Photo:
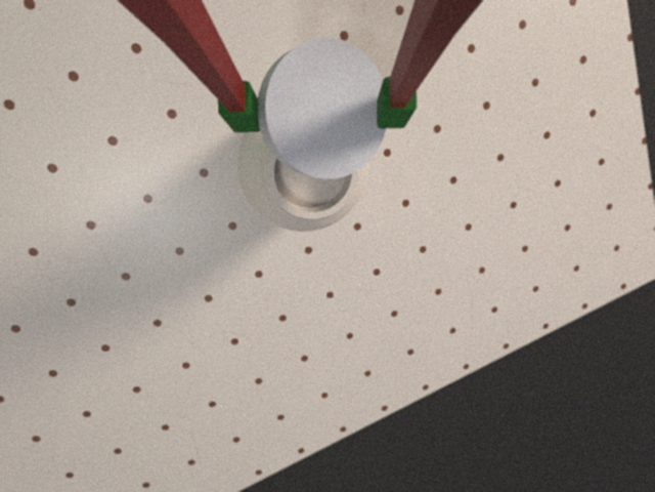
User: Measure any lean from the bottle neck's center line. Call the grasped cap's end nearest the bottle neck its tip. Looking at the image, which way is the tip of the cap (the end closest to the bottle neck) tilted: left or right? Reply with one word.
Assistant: left
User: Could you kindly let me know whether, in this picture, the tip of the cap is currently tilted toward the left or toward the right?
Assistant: The tip is tilted toward the left.
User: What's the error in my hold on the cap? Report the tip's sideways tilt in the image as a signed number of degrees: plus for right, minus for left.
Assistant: -12°
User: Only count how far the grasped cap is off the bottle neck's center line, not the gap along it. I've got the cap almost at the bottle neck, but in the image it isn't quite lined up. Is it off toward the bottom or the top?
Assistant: top
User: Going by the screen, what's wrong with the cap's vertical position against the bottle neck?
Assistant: It's high
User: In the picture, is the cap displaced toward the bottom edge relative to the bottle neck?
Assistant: No
